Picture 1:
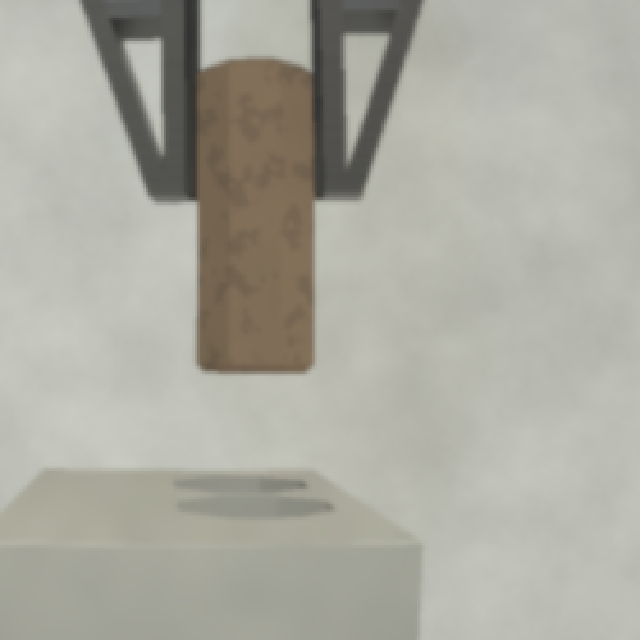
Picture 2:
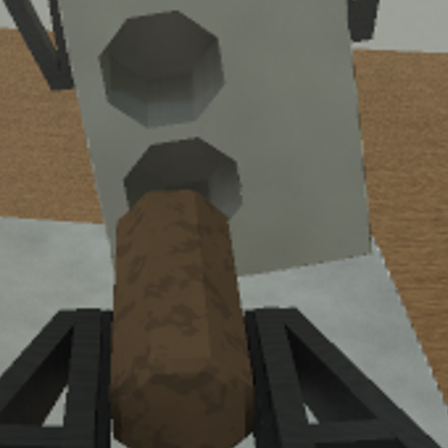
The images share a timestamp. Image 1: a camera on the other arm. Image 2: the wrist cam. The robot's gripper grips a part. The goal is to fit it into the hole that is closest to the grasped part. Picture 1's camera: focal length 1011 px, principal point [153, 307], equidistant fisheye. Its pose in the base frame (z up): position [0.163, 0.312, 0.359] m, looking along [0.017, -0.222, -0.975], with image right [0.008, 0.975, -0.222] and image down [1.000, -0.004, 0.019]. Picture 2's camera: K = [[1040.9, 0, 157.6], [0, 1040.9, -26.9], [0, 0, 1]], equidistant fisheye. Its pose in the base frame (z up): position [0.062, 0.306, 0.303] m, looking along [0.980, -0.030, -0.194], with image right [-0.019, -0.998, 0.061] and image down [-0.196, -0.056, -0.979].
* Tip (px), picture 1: [255, 372]
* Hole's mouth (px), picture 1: [239, 484]
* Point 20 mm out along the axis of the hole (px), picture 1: [240, 302]
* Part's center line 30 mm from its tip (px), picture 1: [255, 102]
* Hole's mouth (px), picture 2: [183, 192]
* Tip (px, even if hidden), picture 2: [172, 235]
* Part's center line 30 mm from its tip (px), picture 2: [181, 396]
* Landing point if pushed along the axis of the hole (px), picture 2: [170, 187]
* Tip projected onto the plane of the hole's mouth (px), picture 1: [254, 485]
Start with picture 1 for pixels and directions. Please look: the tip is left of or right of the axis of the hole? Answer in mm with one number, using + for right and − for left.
2
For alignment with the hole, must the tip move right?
No
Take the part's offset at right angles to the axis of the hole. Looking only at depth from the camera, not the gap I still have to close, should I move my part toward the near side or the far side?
Toward the far side.
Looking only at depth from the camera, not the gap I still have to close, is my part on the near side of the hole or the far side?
It's on the near side.
